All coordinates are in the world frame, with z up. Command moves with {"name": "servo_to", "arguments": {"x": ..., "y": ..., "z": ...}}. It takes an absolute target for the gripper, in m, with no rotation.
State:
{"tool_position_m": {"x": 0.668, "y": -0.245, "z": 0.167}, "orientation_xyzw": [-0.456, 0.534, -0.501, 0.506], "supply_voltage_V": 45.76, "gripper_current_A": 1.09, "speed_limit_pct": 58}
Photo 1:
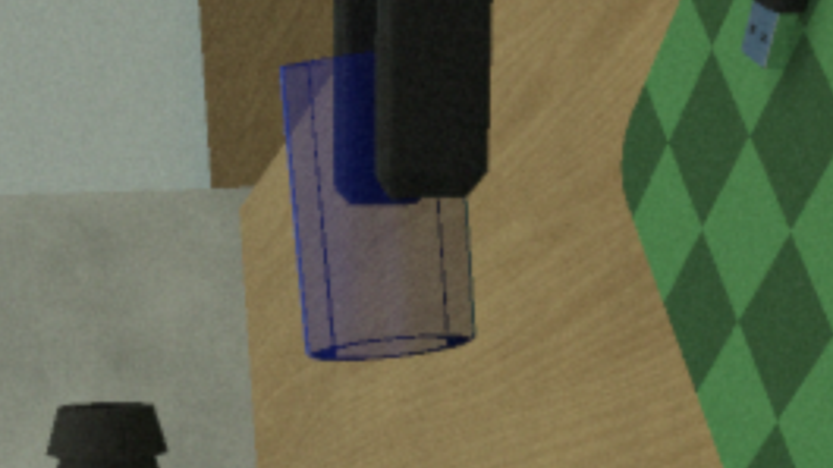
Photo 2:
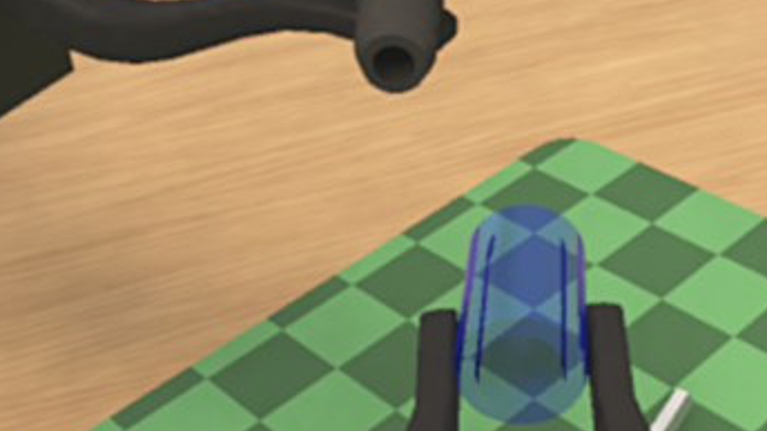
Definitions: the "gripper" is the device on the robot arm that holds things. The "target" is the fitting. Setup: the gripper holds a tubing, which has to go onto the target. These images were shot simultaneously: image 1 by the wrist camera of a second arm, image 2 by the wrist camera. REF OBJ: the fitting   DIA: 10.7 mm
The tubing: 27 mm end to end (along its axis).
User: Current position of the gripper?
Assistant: {"x": 0.668, "y": -0.245, "z": 0.167}

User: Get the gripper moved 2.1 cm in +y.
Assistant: {"name": "servo_to", "arguments": {"x": 0.668, "y": -0.224, "z": 0.167}}

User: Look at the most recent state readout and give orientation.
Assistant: [-0.456, 0.534, -0.501, 0.506]
